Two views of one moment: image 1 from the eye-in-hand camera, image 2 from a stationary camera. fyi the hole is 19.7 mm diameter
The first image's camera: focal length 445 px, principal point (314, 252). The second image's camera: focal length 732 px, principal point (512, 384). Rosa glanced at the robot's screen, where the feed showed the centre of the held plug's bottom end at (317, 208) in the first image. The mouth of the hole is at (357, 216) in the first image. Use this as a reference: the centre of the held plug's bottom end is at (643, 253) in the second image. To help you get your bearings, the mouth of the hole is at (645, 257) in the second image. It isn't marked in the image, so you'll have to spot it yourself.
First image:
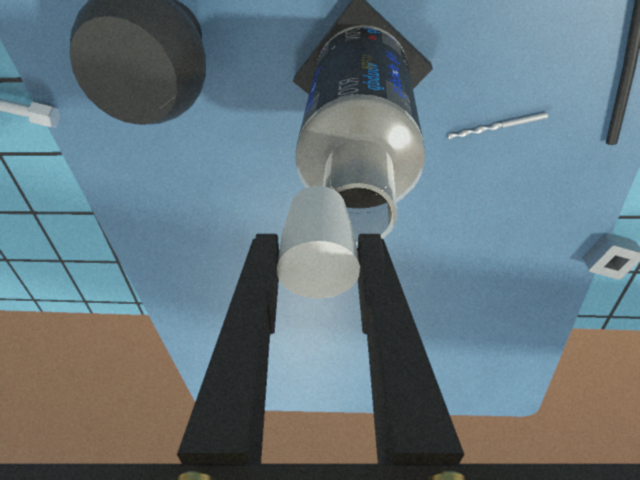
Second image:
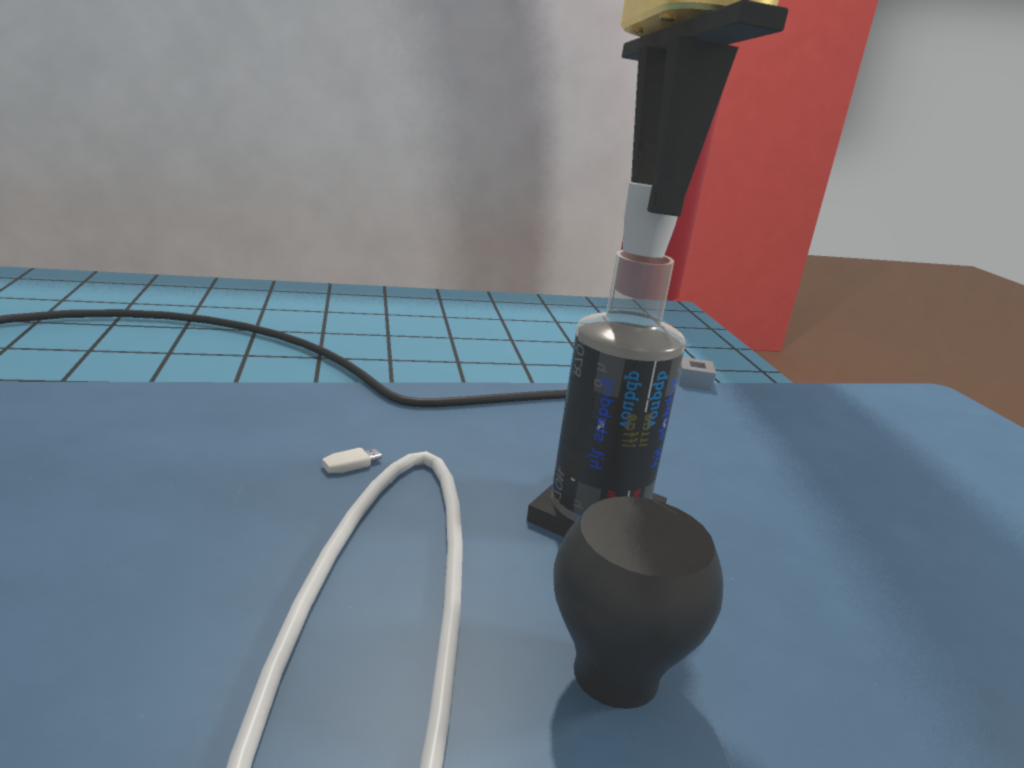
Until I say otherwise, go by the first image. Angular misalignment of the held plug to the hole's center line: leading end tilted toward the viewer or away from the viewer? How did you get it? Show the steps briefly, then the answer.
Leading end at (317, 208)
20 mm back along its center line: (318, 259)
If it were straight, that would be at (311, 256)
The difference has a component of 2.8 px away from the viewer
At about 3.01 px/mm, that's 2.8 / 3.01 = 0.9 mm
Its rear end leans asin(0.9 / 20) = 3° that way, so its leading end points toward the viewer
=> toward
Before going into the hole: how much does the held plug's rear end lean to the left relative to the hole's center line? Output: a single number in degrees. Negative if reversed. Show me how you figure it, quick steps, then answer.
Leading end at (317, 208)
20 mm back along its center line: (318, 259)
If it were straight, that would be at (311, 256)
The difference has a component of 7.2 px to the right
At about 4.07 px/mm, that's 7.2 / 4.07 = 1.8 mm
Its rear end leans asin(1.8 / 20) = 5° that way, so its leading end points to the left
=> -5
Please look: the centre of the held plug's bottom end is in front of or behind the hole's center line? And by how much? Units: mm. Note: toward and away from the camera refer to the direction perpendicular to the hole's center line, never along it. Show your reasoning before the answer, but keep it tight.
The first image: leading end at (317, 208), hole at (357, 216)
The second image: leading end at (643, 253), hole at (645, 257)
Let g be the gap along the axis, d the offset away from the first image's camera, and s the offset to the right in the first image
s ≈ -11.5 mm
In the first image it looks -2.0 mm out along the axis: 0.6 g + 0.8 d + 0.06 s = -2.0
In the second image it looks 1.2 mm out along the axis: 0.98 g + 0.07 d + 0.21 s = 1.2
Solving: g = 4.0 mm, d = -4.7 mm
=> 4.7 mm in front
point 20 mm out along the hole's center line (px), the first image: (356, 262)
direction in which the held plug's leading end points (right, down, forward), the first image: [0.00, -0.70, 0.72]
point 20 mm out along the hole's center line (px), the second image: (654, 205)
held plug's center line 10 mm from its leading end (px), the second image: (648, 226)
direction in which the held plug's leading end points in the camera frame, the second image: [-0.14, 0.94, 0.32]
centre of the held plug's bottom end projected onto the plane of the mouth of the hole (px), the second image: (641, 263)
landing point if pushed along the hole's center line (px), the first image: (318, 200)
